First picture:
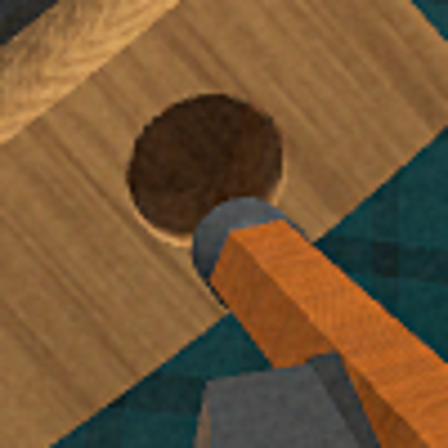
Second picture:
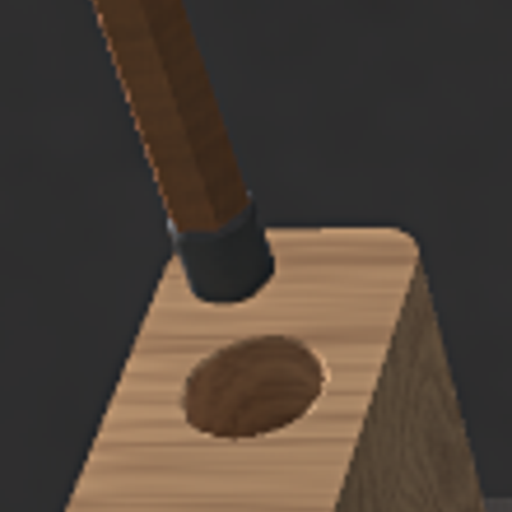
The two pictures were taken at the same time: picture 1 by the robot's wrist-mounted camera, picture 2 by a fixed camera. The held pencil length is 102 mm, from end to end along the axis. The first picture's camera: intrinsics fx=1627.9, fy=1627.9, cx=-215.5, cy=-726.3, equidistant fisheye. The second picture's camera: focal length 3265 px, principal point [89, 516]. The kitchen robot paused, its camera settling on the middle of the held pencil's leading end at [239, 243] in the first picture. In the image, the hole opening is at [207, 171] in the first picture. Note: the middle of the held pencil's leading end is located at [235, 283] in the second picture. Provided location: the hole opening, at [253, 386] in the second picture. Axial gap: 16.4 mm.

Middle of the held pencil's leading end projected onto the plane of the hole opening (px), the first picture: [208, 199]
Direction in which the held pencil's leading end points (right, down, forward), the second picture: [0.30, 0.74, 0.60]
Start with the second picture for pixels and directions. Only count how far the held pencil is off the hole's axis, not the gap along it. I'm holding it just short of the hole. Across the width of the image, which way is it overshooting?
To the right.
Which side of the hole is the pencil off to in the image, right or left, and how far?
Right, 1.5 mm
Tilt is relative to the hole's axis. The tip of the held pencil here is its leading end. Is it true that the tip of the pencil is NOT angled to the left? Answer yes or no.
yes
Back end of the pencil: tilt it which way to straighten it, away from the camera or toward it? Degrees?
Toward the camera, 3°
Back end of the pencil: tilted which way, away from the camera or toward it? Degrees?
Away from the camera, 3°
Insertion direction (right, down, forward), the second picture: [0.26, 0.71, 0.65]
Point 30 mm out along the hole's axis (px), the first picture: [269, 255]
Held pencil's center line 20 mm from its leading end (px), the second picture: [182, 130]
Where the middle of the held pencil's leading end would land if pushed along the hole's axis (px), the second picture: [270, 396]
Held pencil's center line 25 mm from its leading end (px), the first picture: [302, 311]
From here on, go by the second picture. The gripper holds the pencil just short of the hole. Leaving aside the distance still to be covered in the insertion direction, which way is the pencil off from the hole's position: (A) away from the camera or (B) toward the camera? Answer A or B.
B
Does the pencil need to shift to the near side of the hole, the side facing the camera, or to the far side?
far
